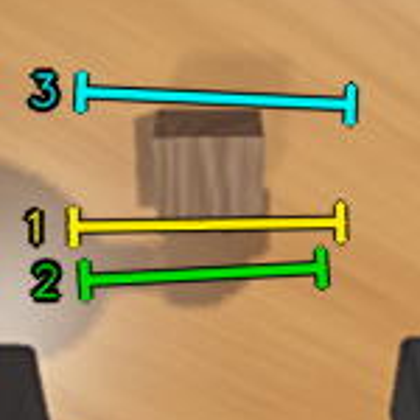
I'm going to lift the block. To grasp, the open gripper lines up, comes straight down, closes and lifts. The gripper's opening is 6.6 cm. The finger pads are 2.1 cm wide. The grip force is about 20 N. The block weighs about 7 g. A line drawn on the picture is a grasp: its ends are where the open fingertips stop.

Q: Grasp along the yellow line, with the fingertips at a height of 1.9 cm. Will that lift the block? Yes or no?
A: No
